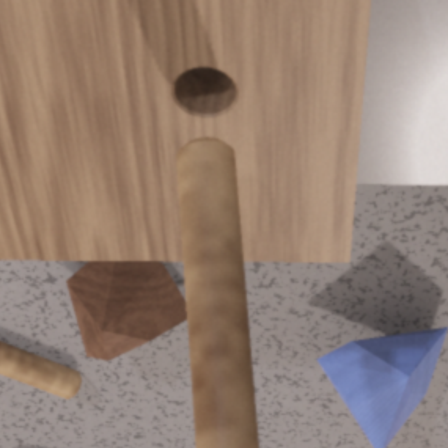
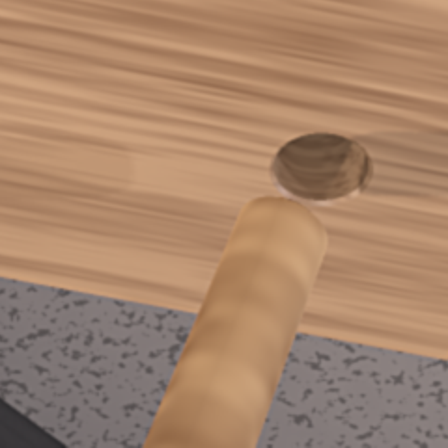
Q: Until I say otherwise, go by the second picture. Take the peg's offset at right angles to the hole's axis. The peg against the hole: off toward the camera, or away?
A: toward the camera
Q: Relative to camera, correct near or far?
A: Far
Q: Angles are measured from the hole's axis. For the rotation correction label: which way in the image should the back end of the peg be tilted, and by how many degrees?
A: Right, 18°
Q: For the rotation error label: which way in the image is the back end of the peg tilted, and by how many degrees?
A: Left, 18°
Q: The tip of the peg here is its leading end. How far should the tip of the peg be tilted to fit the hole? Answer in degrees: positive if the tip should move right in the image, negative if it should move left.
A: -18°
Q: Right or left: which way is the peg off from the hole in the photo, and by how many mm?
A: Left, 2.6 mm
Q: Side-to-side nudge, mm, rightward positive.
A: 2.6 mm
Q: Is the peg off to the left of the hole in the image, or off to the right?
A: It's off to the left.
